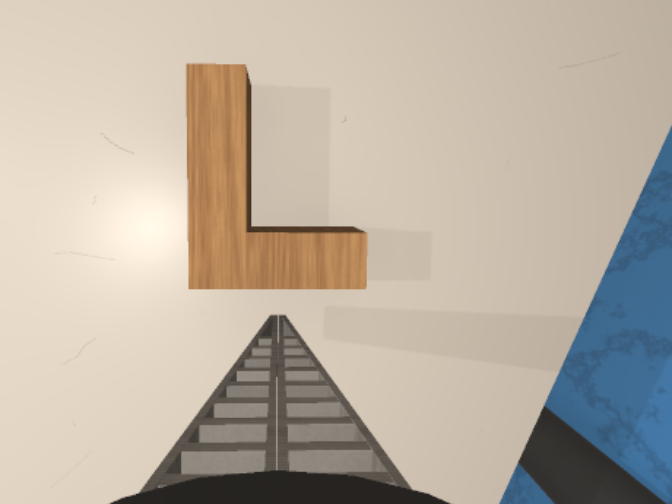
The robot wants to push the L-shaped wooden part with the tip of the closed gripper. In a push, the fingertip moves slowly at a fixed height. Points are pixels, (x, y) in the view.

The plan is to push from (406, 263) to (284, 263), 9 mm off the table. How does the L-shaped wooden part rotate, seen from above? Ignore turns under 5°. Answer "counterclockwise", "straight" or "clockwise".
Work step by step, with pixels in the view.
In the view, it goes mostly left.
The center of mass is at (251, 207).
The push's line passes below the center of mass.
Pushing left, below the center of mass, turns it clockwise.
Answer: clockwise
